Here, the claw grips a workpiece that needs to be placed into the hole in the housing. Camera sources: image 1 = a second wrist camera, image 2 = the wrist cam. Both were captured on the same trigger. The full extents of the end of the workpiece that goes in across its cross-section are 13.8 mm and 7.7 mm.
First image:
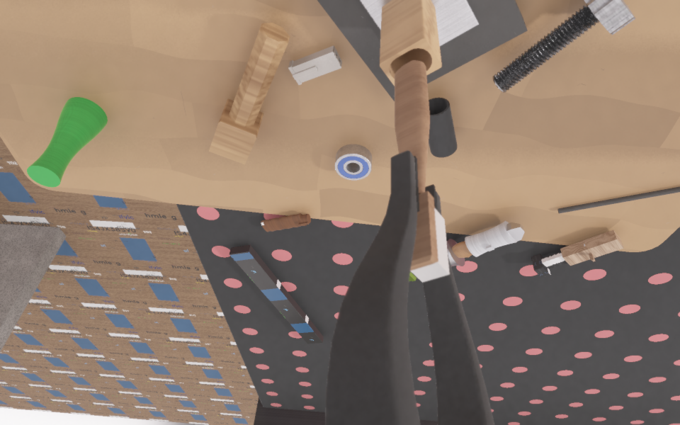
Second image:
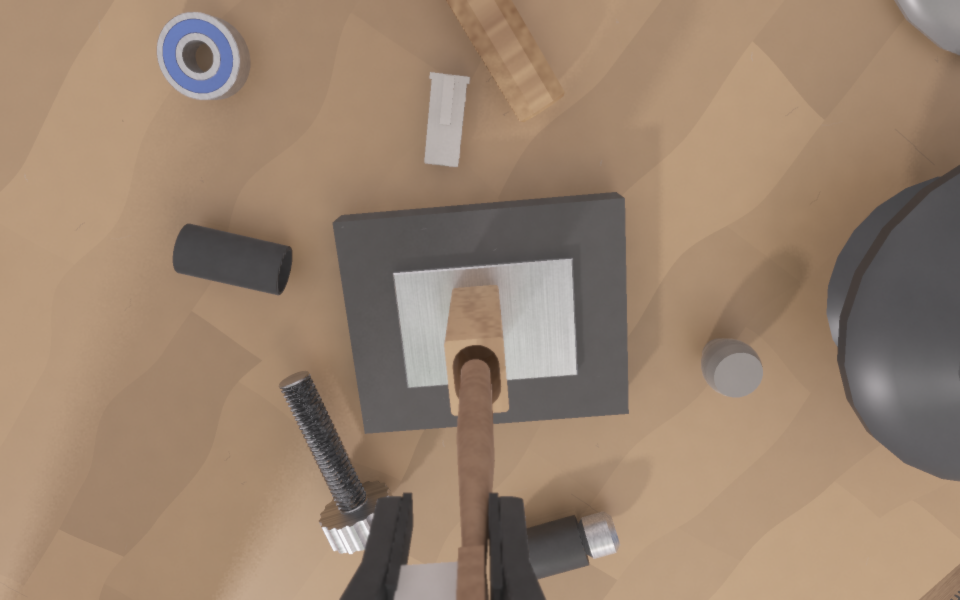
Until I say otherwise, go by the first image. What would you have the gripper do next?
It's lined up and straight, so push it straight in.
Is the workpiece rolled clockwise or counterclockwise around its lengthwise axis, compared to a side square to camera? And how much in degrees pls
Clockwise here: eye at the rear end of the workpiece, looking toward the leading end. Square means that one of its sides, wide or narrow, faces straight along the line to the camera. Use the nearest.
28° counterclockwise
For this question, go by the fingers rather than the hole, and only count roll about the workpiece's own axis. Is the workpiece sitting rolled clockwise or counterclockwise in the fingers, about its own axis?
counterclockwise
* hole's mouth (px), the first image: (410, 65)
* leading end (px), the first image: (409, 67)
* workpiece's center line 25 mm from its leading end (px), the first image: (411, 103)
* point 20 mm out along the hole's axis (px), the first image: (411, 93)
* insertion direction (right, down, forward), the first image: [0.08, -0.77, 0.64]
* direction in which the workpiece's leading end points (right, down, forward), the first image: [0.08, -0.77, 0.64]
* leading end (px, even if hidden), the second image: (476, 377)
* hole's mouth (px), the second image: (477, 377)
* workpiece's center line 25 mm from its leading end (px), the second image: (476, 422)
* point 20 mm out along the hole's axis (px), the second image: (476, 411)
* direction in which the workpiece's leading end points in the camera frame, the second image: [0.00, -0.30, 0.95]
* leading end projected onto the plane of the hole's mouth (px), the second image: (476, 376)
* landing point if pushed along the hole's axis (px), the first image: (409, 66)
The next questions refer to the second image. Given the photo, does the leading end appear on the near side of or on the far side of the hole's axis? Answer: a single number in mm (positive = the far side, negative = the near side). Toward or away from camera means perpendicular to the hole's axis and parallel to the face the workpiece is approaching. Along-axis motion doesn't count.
-0.3
